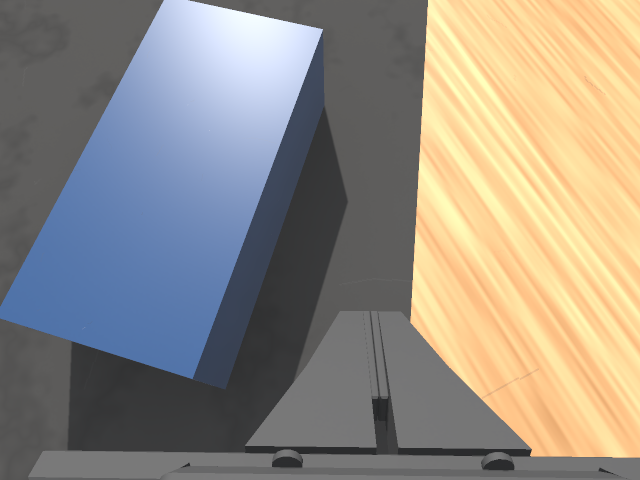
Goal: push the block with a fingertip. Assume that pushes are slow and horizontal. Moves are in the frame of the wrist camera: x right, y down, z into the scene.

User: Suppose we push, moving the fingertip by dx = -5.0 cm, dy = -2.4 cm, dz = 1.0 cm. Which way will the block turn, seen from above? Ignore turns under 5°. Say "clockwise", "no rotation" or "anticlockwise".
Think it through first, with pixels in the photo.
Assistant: The push goes from (369, 321) to (187, 229).
In the photo, it goes mostly left.
The center of mass is at (195, 187).
The push's line passes below the center of mass.
Pushing left, below the center of mass, turns it clockwise.
Answer: clockwise
